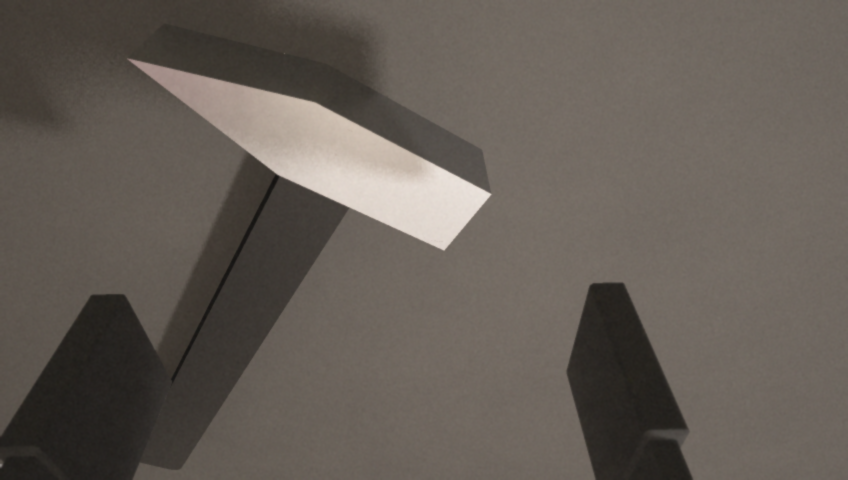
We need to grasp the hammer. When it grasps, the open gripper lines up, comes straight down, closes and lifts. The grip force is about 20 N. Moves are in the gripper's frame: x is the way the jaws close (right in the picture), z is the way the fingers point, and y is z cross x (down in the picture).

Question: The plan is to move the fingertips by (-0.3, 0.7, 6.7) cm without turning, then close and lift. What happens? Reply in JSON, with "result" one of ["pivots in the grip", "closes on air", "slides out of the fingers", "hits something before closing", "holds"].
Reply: {"result": "holds"}

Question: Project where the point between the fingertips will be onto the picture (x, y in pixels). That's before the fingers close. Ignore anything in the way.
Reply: (371, 168)

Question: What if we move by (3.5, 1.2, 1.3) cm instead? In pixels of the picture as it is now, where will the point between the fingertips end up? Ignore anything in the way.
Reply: (541, 321)

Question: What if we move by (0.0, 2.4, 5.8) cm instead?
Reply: (384, 232)

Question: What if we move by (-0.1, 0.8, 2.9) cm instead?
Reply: (372, 261)

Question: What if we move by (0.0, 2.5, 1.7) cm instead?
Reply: (378, 347)

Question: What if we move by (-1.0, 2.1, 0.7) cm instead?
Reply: (325, 374)

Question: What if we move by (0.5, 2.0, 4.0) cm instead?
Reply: (401, 265)
